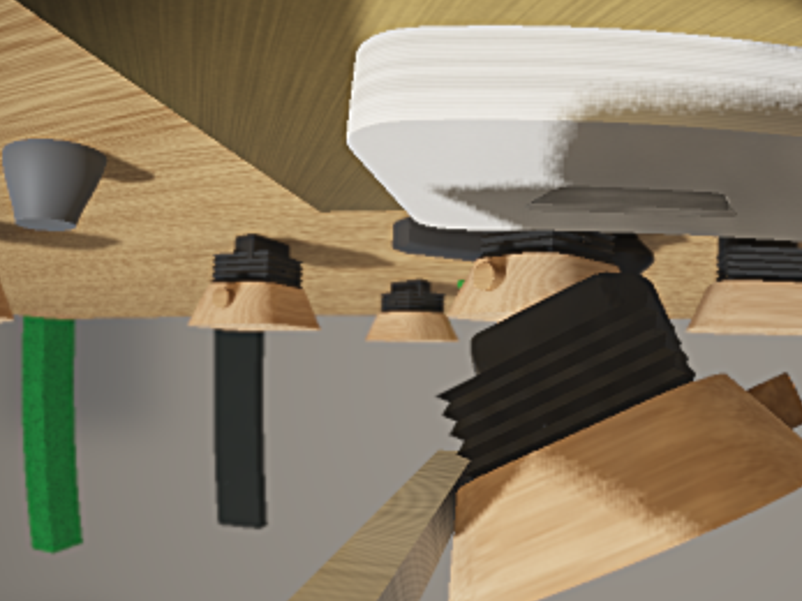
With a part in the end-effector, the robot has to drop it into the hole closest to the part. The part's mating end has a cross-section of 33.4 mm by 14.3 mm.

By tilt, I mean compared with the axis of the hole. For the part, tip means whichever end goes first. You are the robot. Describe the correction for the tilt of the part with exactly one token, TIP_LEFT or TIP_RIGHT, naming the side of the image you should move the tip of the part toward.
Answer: TIP_RIGHT
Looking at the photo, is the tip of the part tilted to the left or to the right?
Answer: To the left.
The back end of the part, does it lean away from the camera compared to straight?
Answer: No
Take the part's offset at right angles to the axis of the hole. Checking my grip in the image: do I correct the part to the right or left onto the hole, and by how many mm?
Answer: Right, 13.7 mm
